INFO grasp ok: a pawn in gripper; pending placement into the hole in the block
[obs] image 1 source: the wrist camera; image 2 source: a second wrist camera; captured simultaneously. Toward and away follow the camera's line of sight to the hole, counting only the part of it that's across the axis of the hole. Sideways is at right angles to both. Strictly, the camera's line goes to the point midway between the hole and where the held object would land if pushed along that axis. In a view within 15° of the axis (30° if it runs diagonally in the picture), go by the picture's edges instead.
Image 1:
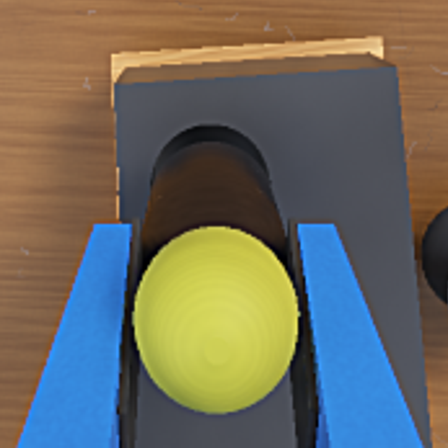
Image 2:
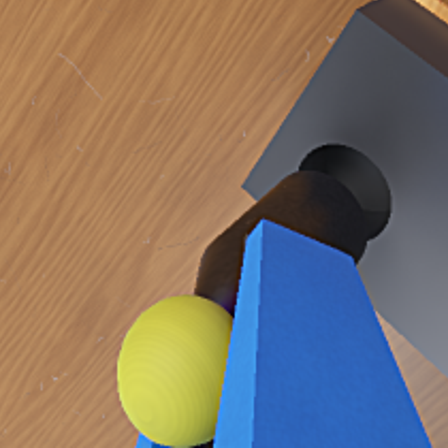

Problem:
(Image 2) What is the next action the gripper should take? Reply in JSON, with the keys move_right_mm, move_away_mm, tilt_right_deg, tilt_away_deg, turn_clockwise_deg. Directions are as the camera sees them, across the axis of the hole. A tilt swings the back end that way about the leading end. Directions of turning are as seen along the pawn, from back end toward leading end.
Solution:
{"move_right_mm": -0.1, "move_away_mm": 0.0, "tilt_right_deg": 0, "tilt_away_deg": 0, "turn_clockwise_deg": 0}
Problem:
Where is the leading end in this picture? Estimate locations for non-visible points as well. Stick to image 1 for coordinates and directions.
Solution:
x=211, y=205
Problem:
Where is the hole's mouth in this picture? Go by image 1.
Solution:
x=210, y=186
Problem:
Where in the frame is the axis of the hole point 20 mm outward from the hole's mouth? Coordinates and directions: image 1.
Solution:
x=212, y=216
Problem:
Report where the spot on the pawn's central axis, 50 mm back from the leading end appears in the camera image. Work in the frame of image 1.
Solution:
x=216, y=322
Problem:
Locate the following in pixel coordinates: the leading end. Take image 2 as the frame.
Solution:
x=318, y=220
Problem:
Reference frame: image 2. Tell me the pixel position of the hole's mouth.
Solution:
x=342, y=193
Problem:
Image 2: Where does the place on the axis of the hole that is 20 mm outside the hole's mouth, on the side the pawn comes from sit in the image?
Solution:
x=303, y=236
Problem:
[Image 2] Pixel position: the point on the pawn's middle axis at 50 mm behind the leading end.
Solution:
x=176, y=376
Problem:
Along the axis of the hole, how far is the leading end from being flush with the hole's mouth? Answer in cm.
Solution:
1.29 cm
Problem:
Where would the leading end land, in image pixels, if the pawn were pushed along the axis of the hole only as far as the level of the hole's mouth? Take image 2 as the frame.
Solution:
x=342, y=194
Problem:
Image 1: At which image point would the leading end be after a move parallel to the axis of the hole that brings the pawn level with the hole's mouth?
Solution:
x=210, y=186
